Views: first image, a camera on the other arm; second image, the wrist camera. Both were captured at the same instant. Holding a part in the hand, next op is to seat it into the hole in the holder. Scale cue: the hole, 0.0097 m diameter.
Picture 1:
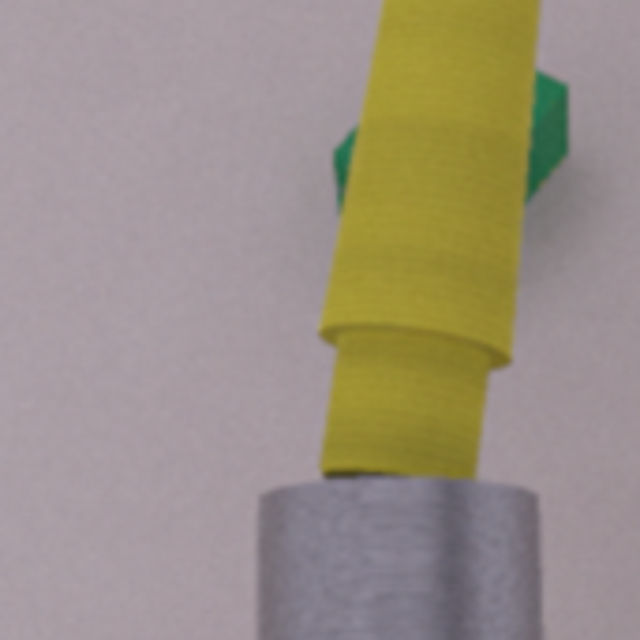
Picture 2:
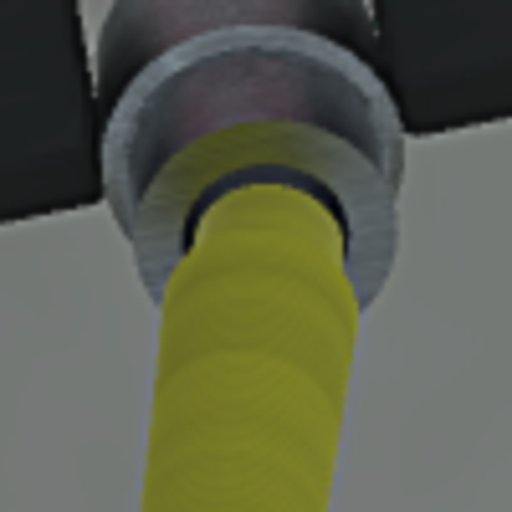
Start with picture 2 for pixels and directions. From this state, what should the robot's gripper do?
Swing the part's tail end 9 degrees to the right, pivoting on its leading end. Then slide it straight in.
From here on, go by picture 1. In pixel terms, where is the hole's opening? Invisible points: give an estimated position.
(398, 499)
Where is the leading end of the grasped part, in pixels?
(395, 485)
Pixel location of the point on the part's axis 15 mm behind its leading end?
(432, 219)
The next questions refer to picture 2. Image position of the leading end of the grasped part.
(269, 246)
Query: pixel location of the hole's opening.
(265, 238)
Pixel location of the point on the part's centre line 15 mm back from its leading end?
(250, 386)
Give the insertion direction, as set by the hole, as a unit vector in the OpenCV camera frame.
[-0.01, -0.44, 0.90]
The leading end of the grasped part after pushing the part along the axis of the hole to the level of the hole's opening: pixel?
(268, 239)
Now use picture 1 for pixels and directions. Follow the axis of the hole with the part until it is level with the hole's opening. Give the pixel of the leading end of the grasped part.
(395, 500)
